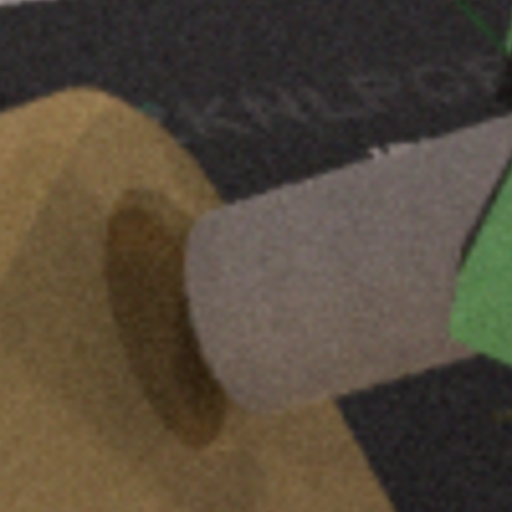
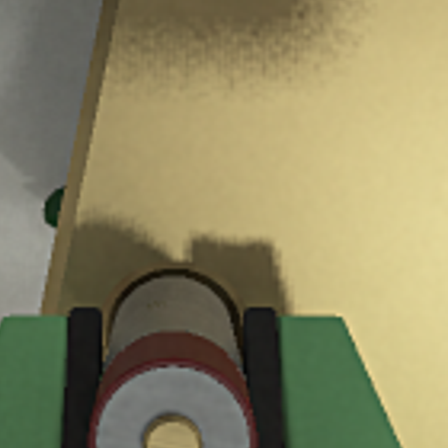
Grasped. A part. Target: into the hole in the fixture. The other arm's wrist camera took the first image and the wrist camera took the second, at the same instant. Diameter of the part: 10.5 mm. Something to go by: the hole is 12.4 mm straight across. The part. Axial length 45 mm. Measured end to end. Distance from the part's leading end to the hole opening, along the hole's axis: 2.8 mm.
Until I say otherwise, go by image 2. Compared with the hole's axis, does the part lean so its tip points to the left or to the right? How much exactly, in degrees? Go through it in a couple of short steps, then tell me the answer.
Tip at (172, 335)
30 mm back along its center line: (172, 399)
If it were straight, that would be at (153, 400)
The difference has a component of 19.7 px to the right
At about 14.27 px/mm, that's 19.7 / 14.27 = 1.4 mm
Its rear end leans asin(1.4 / 30) = 3° that way, so its tip points to the left
Answer: left, 3°
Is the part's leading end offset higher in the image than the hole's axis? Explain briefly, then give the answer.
Tip at (172, 335), hole at (174, 338)
Gap along the axis ≈ 2.8 mm
Pushed straight in, it lands at (174, 330)
Its miss has a component of 8.0 px toward the top of the picture
Scale that way ≈ 11.1 px/mm
Offset = 8.0 / 11.1 = 0.7 mm
Answer: yes
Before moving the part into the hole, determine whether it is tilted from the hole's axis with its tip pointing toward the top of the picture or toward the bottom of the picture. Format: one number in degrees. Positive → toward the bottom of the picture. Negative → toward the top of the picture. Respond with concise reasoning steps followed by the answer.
Tip at (172, 335)
30 mm back along its center line: (172, 399)
If it were straight, that would be at (153, 400)
The difference has a component of 0.8 px toward the top of the picture
At about 14.09 px/mm, that's 0.8 / 14.09 = 0.1 mm
Its rear end leans asin(0.1 / 30) = 0° that way
Answer: 0
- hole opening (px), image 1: (179, 321)
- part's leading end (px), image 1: (235, 315)
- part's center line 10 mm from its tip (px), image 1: (410, 260)
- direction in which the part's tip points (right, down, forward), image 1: [-0.84, 0.31, 0.44]
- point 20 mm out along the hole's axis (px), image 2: (162, 378)
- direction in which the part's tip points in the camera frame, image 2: [0.00, -0.09, 1.00]
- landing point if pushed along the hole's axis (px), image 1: (186, 332)
